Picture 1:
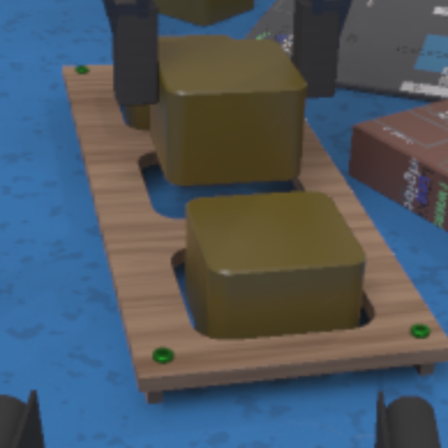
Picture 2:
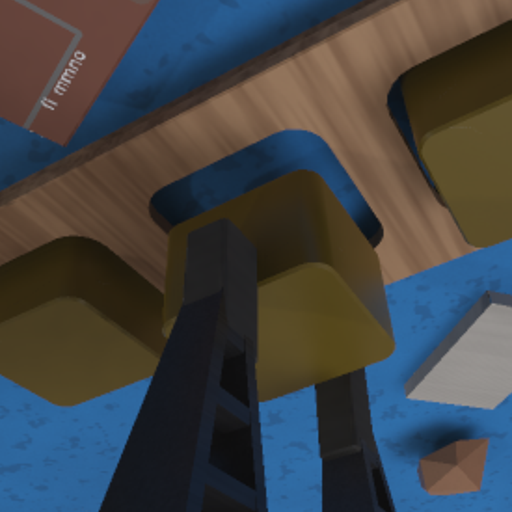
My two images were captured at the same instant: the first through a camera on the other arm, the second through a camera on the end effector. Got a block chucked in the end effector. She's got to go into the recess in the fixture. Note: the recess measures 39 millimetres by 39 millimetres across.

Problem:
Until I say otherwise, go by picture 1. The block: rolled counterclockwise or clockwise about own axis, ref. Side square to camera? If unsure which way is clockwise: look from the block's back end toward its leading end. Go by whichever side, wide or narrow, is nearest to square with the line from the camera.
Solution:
Counterclockwise
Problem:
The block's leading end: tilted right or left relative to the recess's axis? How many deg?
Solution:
0.0°
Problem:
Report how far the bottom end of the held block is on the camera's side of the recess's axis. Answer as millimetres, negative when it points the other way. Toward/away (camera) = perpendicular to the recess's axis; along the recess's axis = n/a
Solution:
+1.2
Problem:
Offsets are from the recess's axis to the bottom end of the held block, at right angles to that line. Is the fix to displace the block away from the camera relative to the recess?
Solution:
Yes
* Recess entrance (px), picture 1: (222, 180)
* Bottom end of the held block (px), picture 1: (223, 155)
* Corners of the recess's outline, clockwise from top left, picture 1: (133, 151), (279, 144), (317, 211), (156, 221)
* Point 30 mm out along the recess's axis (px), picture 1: (225, 62)
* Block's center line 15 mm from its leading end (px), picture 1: (225, 95)
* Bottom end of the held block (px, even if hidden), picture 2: (277, 248)
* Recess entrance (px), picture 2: (270, 223)
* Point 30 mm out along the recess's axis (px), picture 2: (277, 344)
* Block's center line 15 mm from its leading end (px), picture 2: (281, 308)
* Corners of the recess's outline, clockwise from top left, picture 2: (132, 201), (309, 116), (394, 242), (241, 304)
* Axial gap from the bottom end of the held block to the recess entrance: 7.3 mm
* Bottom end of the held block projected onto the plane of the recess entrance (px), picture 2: (276, 221)
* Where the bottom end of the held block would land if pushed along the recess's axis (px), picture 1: (223, 182)
